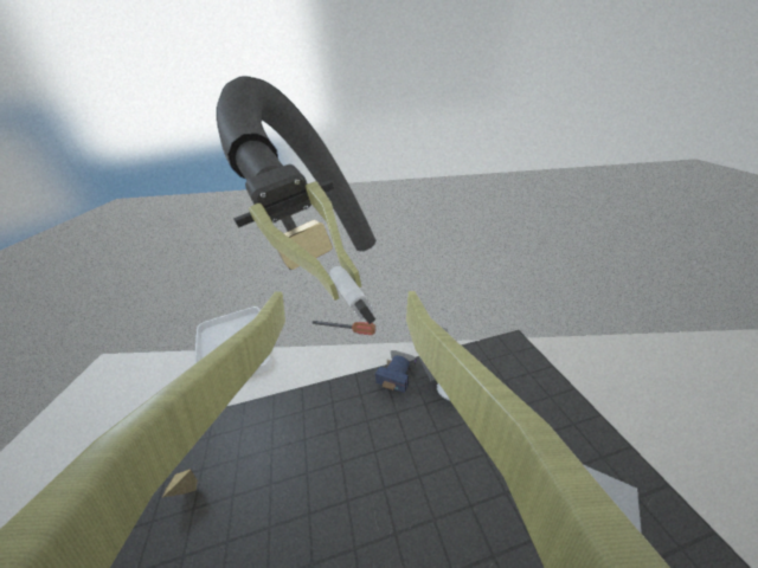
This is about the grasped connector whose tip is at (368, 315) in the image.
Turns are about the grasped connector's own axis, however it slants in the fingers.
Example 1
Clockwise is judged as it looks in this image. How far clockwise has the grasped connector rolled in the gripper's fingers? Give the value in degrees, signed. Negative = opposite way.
-13
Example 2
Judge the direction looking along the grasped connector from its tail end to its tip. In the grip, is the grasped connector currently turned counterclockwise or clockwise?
clockwise
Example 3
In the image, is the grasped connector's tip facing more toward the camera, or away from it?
toward
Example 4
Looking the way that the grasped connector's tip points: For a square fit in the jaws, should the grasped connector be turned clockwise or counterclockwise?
counterclockwise
